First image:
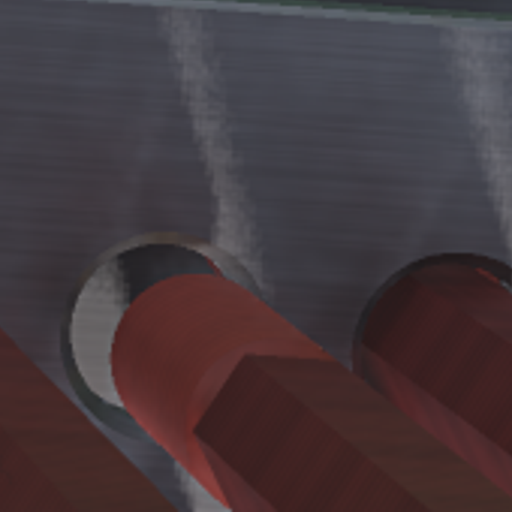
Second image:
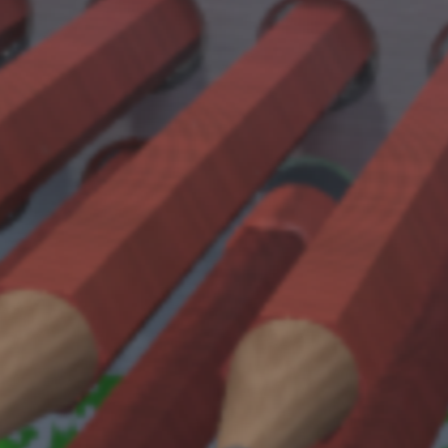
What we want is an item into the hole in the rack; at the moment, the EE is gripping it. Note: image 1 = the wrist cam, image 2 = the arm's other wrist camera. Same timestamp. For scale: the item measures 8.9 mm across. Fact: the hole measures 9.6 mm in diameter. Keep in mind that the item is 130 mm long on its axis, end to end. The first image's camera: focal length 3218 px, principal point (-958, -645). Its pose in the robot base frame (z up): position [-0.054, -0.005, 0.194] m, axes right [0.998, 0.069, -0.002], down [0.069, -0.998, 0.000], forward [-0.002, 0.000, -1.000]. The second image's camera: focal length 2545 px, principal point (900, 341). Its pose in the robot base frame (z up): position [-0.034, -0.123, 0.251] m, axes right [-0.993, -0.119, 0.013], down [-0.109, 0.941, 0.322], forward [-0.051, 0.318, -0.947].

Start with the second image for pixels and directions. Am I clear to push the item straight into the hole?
Yes. It's lined up and straight, so push it straight in.
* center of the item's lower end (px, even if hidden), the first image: (189, 353)
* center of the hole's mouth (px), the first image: (166, 338)
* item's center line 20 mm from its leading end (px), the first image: (343, 488)
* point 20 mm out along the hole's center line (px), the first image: (314, 468)
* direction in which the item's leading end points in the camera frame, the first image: [0.00, 0.00, 1.00]
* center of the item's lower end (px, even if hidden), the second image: (301, 229)
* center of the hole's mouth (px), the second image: (309, 215)
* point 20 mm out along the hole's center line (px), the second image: (261, 280)
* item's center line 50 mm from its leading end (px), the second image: (159, 422)
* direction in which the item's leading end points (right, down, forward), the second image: [-0.02, -0.32, 0.95]
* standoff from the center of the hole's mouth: 0.0036 m
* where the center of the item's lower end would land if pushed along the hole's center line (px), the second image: (310, 218)
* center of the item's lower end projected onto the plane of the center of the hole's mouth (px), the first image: (166, 332)
